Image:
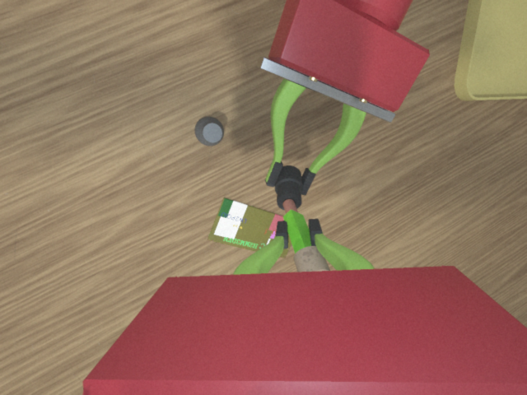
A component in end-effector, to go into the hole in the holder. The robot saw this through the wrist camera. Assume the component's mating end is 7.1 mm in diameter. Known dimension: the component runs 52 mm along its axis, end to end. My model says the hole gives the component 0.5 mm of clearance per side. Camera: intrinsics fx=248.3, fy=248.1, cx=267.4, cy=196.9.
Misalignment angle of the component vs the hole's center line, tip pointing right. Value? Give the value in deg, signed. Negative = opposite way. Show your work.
Tip at [288, 203]
30 mm back along its center line: [302, 240]
If it were straight, that would be at [290, 242]
The difference has a component of 12.5 px right
At about 1.86 px/mm, that's 12.5 / 1.86 = 6.7 mm
Its rear end leans asin(6.7 / 30) = 13° that way, so its tip points left
So: -13
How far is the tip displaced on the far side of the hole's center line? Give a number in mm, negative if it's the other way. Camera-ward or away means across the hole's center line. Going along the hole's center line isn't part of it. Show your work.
Tip at [288, 203], hole at [289, 202]
Gap along the axis ≈ 7.2 mm
Pushed straight in, it lands at [288, 195]
Its miss has a component of 7.4 px toward the camera
Scale that way ≈ 1.08 px/mm
Offset = 7.4 / 1.08 = 6.9 mm
So: -6.9
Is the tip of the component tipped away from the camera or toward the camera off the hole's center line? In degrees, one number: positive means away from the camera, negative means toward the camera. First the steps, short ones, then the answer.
If it were straight, the component would be seen about 46° from end-on
It's seen about 46° from end-on
Its rear end leans 46 - 46 = 0°
So: 0
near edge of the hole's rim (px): [289, 198]
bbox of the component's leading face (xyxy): [282, 198, 293, 207]
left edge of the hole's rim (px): [283, 202]
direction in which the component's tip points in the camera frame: [-0.19, -0.66, 0.72]
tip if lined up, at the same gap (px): [289, 210]
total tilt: 13 degrees
